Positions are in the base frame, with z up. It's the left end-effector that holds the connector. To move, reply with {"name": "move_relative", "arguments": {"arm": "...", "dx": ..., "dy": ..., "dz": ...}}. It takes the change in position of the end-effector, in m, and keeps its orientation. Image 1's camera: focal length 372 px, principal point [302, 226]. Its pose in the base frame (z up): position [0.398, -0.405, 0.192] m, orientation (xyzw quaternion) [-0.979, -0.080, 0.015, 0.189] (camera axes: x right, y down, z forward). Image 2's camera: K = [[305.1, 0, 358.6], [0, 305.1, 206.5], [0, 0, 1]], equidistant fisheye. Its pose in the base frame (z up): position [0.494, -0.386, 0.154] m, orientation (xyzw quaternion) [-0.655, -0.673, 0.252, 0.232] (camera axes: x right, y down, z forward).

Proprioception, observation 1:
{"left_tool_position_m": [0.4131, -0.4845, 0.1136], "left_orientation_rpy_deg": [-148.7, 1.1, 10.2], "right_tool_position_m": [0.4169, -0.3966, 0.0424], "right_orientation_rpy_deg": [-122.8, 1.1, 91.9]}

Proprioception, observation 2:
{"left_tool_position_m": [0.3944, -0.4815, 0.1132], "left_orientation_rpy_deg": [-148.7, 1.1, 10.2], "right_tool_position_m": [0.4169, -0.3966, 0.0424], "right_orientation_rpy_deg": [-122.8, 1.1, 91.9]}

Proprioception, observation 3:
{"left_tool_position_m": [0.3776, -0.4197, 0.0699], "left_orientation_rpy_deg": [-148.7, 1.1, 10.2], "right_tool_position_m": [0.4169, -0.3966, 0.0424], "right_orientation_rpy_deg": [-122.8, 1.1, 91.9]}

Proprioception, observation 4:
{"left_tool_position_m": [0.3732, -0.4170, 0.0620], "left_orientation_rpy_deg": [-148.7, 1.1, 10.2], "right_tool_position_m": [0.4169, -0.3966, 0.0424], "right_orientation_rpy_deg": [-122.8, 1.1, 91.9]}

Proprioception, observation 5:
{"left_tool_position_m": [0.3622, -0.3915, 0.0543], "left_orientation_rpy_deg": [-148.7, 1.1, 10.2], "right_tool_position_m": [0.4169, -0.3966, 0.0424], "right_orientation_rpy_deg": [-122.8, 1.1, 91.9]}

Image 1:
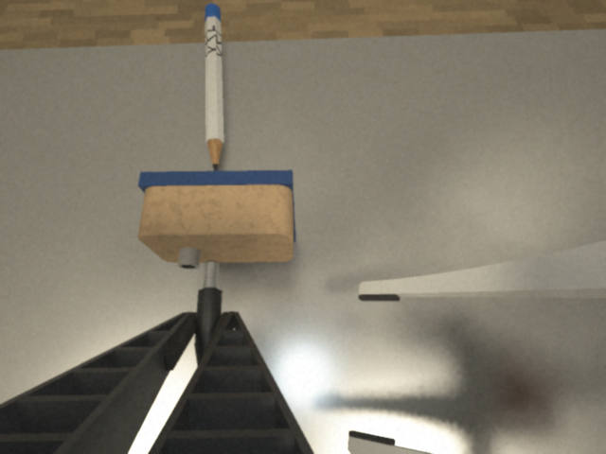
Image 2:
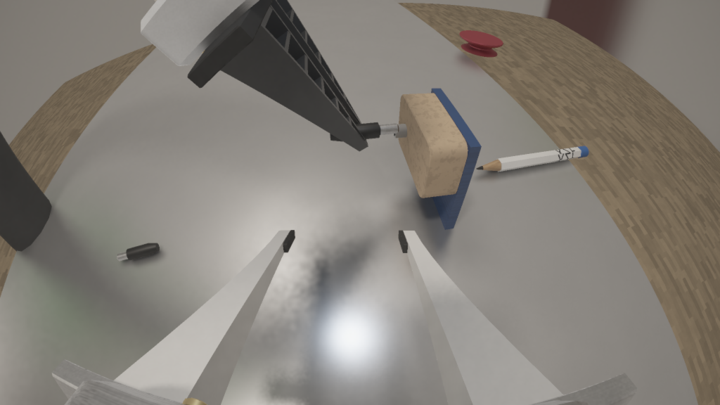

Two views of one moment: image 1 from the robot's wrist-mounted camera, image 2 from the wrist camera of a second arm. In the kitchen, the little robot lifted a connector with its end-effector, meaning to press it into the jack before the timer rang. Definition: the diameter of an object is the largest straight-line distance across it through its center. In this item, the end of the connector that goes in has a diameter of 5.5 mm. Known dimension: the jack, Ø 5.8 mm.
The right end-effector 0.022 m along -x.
{"name": "move_relative", "arguments": {"arm": "right", "dx": -0.0220, "dy": 0.0000, "dz": 0.0000}}
